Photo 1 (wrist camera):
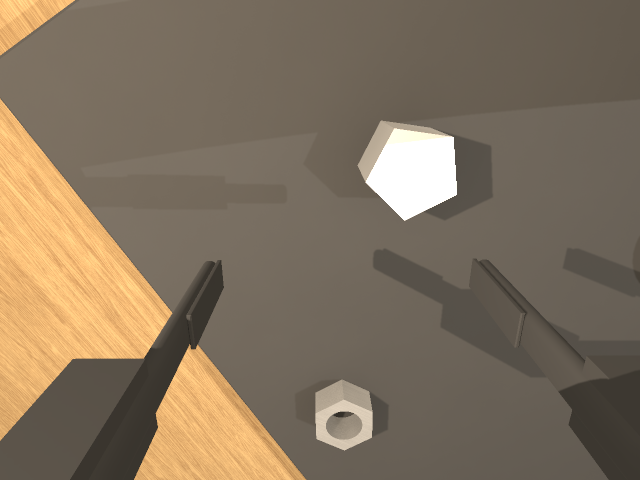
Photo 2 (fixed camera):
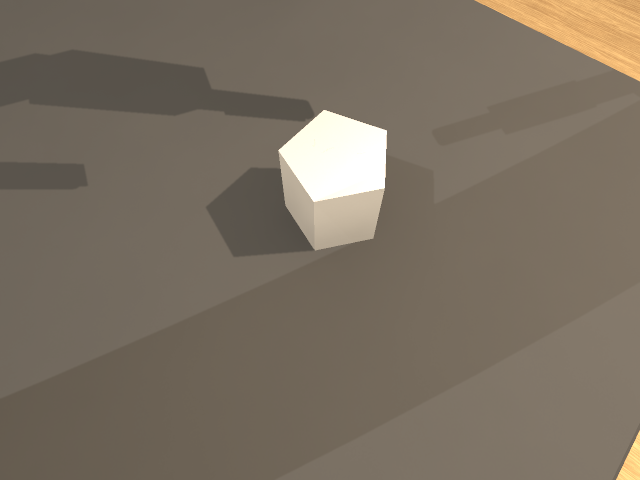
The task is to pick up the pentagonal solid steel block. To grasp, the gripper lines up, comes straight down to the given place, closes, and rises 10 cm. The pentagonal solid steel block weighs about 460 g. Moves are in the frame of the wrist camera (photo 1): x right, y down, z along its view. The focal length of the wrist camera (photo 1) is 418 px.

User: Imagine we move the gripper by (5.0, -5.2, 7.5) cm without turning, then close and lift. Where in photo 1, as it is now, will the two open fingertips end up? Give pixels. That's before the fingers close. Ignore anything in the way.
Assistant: (349, 164) and (513, 164)

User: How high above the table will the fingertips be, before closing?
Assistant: 1.9 cm

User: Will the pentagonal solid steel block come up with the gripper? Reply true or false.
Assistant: true

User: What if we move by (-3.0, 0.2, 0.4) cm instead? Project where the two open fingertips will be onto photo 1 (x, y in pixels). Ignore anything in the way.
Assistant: (144, 277) and (384, 275)

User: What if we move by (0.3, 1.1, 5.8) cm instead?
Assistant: (255, 286) and (433, 285)

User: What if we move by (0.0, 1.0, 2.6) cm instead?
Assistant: (237, 292) and (448, 291)

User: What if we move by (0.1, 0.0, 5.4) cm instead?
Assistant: (251, 264) and (432, 263)
